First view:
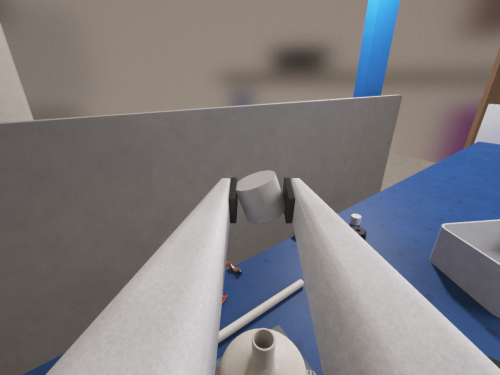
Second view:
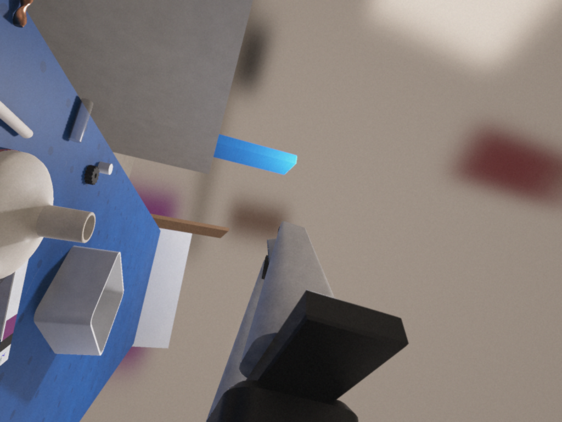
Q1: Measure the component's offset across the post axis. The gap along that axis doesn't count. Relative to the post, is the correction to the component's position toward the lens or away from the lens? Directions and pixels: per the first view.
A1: Away from the lens

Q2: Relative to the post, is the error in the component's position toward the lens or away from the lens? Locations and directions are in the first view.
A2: Toward the lens

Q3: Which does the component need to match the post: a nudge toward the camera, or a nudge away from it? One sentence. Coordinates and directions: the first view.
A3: It needs a nudge away from the camera.

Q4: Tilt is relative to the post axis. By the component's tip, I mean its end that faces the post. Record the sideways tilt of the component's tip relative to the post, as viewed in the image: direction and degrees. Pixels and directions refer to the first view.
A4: Right, 20°

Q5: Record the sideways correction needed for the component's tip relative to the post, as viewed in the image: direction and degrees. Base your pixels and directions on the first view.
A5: Left, 20°
